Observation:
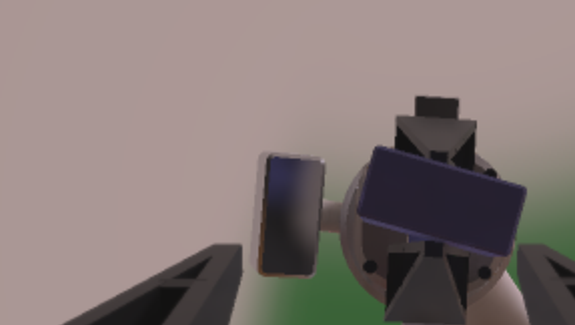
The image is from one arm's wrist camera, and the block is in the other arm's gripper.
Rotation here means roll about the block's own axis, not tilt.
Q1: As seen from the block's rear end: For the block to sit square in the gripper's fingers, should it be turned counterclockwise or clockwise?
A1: Clockwise
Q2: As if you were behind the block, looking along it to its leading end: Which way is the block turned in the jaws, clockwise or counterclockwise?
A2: Counterclockwise
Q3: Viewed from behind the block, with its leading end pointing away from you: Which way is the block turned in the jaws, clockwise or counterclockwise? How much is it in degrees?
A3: Counterclockwise, 12.3 degrees
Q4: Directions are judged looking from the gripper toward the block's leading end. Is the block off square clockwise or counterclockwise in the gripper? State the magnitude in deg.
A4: Counterclockwise, 12.3 degrees
